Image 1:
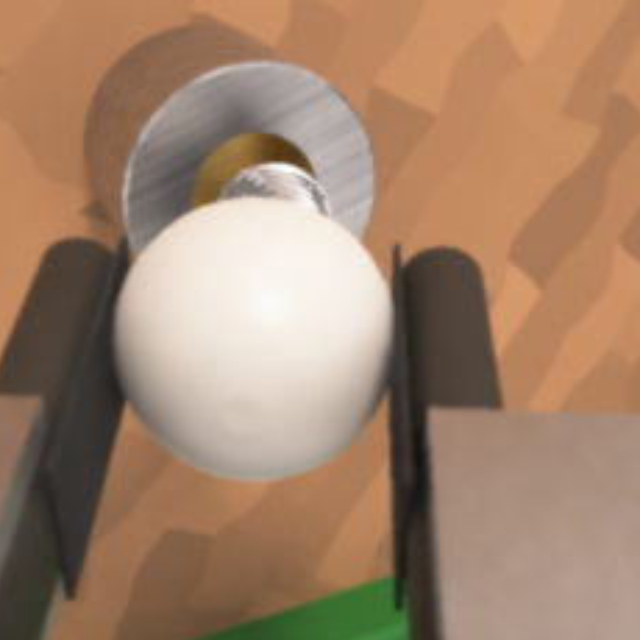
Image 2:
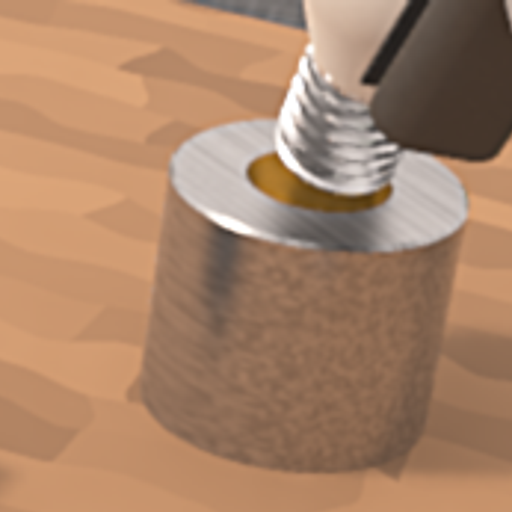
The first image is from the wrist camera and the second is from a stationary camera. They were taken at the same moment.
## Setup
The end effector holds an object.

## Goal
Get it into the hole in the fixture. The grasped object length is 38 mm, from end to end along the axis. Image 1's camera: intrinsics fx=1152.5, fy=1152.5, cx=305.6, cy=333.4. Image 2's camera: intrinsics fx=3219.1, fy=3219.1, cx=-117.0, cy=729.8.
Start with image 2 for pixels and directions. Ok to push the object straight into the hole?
No. Tilt the object's tail end 11° left and 20° away from the camera, pivoting on its leading end. Shift the object 0.9 mm left and 1.7 mm toward the camera. Then guide it straight in.
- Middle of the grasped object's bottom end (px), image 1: (274, 215)
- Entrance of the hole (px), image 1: (255, 196)
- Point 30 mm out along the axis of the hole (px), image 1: (367, 304)
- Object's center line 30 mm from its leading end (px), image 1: (251, 363)
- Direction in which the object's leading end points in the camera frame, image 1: [0.04, -0.48, 0.88]
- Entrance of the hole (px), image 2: (319, 180)
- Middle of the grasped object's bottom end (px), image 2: (335, 150)
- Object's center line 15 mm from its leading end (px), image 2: (387, 30)
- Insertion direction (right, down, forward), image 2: [-0.08, 0.82, 0.57]
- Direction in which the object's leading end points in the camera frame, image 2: [-0.19, 0.55, 0.82]
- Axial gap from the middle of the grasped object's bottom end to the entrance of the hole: 2.4 mm
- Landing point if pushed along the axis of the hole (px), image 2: (331, 174)
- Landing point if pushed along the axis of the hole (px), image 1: (267, 208)

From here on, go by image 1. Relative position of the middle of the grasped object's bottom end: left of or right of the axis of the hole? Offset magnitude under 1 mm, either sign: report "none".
Right

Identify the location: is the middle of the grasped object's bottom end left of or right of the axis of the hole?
Right

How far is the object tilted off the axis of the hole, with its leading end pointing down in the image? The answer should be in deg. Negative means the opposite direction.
-4

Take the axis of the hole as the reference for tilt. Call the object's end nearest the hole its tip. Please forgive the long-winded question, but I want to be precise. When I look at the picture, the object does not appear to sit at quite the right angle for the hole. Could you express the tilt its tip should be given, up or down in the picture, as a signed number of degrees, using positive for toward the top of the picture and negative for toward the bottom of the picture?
-4°
